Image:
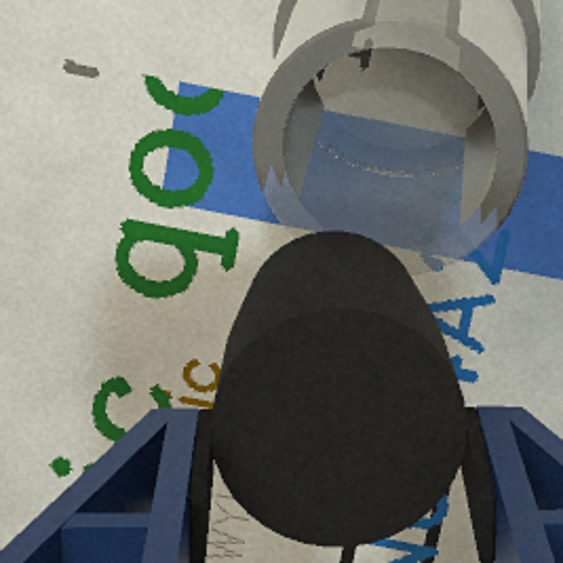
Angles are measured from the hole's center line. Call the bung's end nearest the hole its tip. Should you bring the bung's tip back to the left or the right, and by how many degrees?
The right, 4.9°
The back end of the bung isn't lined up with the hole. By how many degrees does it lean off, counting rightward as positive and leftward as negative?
+4.9°
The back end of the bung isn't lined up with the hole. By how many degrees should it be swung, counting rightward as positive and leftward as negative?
-4.9°
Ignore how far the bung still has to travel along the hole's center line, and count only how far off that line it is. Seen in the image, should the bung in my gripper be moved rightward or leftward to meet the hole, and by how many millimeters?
Rightward, 2.5 mm
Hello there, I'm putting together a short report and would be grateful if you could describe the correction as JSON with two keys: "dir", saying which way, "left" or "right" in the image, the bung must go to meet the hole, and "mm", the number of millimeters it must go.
{"dir": "right", "mm": 2.5}
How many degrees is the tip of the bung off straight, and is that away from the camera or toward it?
5.8°, away from the camera
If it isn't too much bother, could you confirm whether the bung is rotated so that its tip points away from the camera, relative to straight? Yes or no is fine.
Yes
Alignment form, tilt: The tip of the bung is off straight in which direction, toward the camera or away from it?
The tip is off straight by 5.8° away from the camera.
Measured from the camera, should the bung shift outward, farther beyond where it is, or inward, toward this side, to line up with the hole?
Inward
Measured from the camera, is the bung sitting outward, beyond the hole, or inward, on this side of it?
Outward
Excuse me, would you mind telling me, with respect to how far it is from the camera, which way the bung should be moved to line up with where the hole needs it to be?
Nearer the camera
